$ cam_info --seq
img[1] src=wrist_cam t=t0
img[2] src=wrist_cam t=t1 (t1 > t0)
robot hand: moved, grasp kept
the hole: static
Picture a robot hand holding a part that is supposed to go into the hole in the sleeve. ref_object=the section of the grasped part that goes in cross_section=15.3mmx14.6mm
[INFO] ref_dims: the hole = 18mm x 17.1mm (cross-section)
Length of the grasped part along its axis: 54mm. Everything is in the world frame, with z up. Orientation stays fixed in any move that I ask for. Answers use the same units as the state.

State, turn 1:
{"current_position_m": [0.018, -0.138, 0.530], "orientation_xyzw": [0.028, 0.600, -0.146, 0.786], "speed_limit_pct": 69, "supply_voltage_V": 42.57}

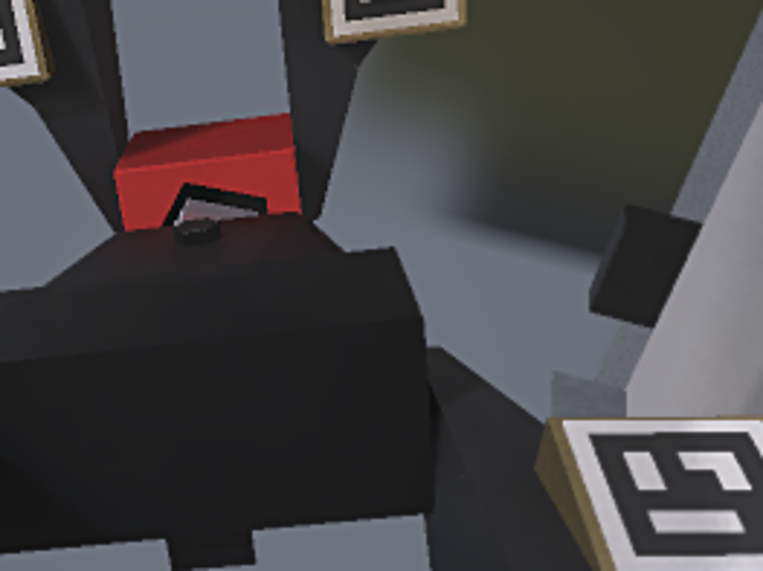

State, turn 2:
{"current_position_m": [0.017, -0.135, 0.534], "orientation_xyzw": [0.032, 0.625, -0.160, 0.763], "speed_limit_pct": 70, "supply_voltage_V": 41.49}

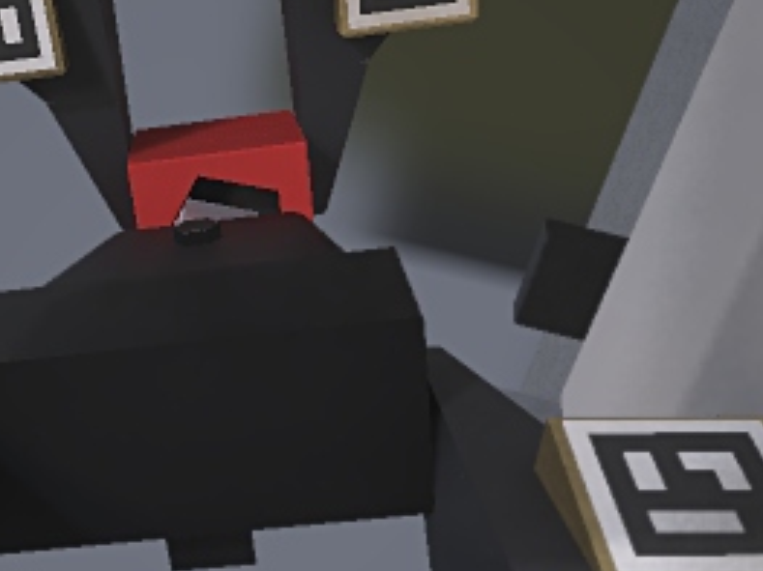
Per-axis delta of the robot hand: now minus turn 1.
[-0.001, 0.003, 0.004]
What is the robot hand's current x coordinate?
0.017
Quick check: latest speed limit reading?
70%
